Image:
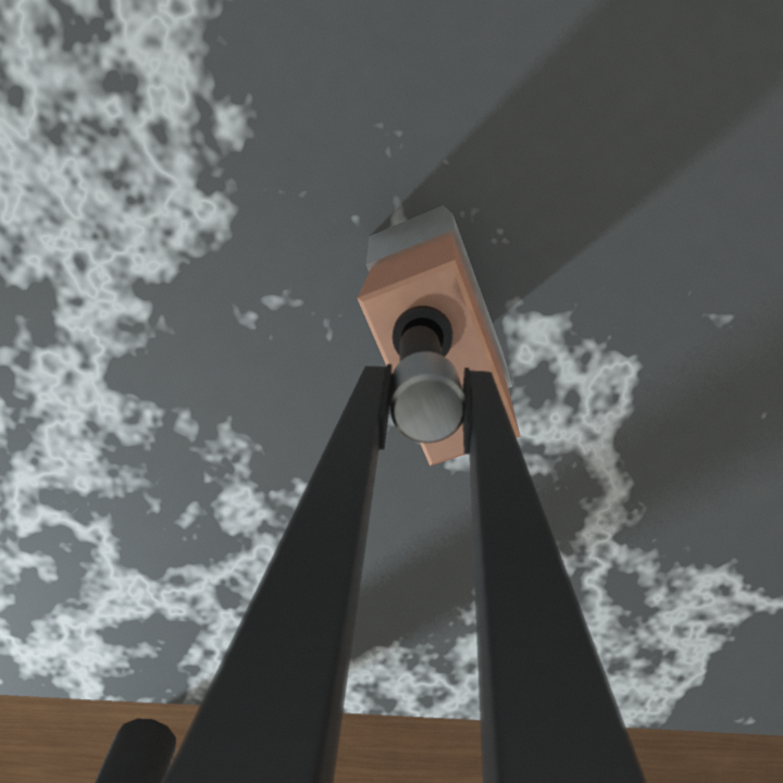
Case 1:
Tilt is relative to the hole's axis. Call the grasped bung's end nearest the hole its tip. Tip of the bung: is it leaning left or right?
Left.
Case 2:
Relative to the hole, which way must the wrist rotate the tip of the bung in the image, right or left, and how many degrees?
Right, 4 degrees
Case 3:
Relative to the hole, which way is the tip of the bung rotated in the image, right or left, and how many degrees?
Left, 4 degrees
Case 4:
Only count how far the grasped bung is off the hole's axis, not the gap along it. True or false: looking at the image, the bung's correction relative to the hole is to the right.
True
